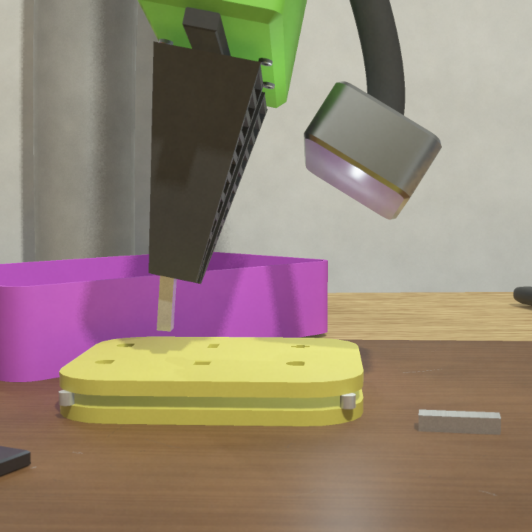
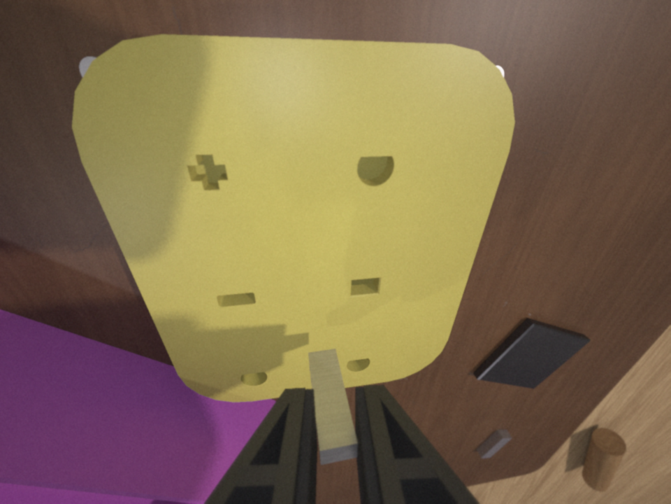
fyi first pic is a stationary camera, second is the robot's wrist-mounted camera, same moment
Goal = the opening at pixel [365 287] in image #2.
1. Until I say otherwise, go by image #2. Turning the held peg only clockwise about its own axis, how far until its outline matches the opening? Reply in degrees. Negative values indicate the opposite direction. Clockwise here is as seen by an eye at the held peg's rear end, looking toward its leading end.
1
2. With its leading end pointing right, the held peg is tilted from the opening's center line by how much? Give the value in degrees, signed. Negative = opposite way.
-2
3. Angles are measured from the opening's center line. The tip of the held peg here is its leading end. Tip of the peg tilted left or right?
Left
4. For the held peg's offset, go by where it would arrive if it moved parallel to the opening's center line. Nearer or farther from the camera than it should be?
farther
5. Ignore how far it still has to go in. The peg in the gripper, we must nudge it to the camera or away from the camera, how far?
To the camera, 12.0 mm.
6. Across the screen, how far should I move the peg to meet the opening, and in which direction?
16.4 mm to the right
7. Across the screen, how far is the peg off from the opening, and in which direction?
16.4 mm to the left
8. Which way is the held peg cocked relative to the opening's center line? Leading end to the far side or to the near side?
Far side
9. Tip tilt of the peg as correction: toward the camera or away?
As correction, the tip should be tilted 4° toward the camera.
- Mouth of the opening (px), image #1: [201, 362]
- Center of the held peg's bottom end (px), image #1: [165, 329]
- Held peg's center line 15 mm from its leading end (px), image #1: [167, 288]
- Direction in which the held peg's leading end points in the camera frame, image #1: [-0.07, 0.99, 0.10]
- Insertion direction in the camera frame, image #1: [0.00, 1.00, 0.08]
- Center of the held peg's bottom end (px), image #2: [322, 357]
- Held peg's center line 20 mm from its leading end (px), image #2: [334, 430]
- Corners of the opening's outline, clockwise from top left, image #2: [351, 281], [379, 278], [378, 293], [350, 296]
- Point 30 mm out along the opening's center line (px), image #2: [403, 384]
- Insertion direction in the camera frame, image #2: [-0.16, -0.52, 0.84]
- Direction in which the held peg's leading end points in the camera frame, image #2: [-0.17, -0.46, 0.87]
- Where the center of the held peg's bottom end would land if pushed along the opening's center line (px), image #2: [318, 330]
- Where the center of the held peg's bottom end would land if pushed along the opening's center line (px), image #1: [165, 355]
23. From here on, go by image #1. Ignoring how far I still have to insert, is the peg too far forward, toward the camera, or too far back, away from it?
It's too far back.
